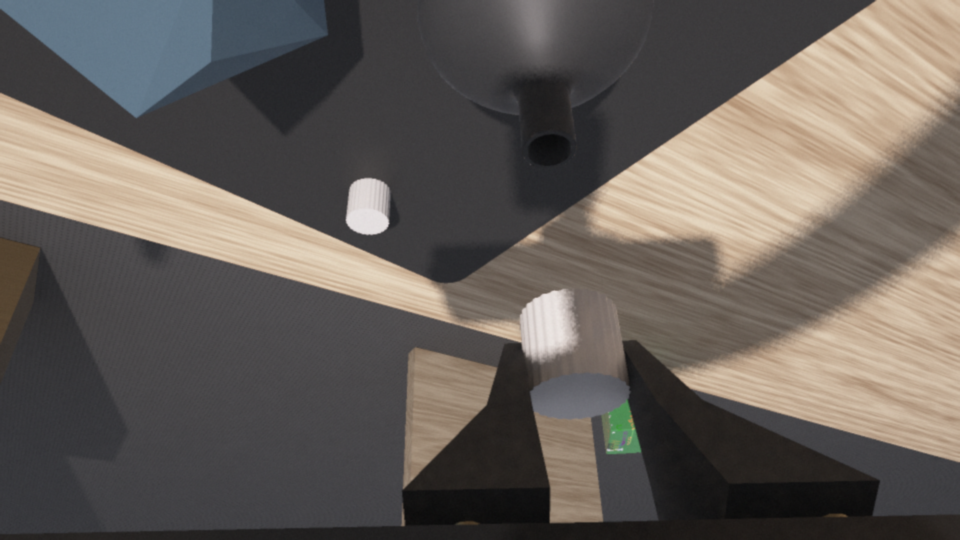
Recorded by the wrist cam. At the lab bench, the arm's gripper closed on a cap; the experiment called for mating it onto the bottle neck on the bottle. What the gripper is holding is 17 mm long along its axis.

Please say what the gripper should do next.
Tilt the cap's back end 2° away from the camera, pivoting on its leading end. Then guide it straight on.
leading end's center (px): (567, 316)
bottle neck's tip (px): (549, 150)
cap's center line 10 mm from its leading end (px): (573, 363)
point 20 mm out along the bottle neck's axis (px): (557, 222)
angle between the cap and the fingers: 32°
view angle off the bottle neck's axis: 46°
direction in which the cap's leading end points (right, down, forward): [-0.03, -0.80, 0.60]
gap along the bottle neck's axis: 42.1 mm
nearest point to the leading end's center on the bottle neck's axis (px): (567, 316)
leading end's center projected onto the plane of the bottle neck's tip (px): (549, 150)
